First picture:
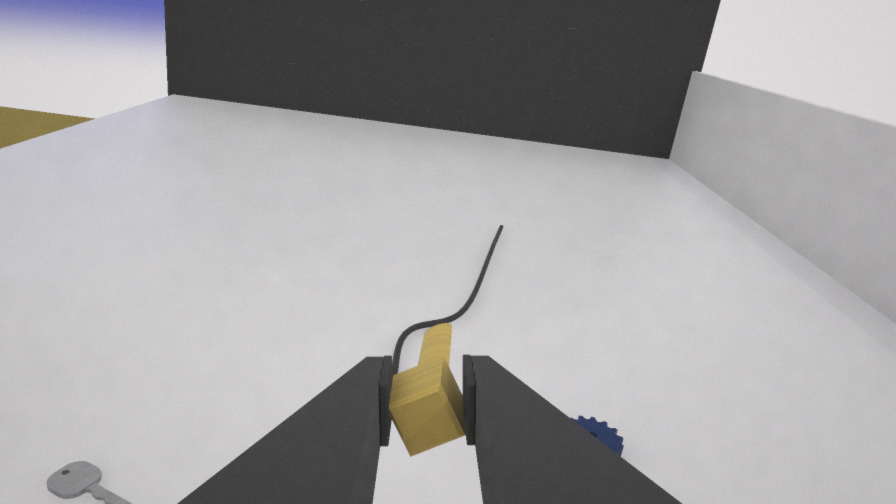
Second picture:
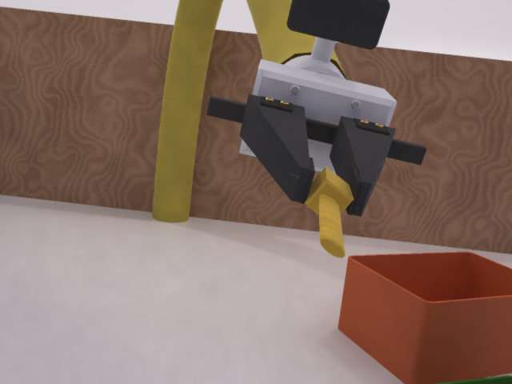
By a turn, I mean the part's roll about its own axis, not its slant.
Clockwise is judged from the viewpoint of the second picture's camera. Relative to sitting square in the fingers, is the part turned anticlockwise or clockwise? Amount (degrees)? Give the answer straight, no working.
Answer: clockwise, 24.1°

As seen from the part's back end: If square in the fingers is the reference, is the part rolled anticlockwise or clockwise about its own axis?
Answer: anticlockwise

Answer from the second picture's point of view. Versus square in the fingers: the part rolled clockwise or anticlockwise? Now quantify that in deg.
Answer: clockwise, 24.1°

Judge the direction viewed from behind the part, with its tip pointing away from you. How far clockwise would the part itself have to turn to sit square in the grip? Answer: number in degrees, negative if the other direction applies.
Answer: 24.1
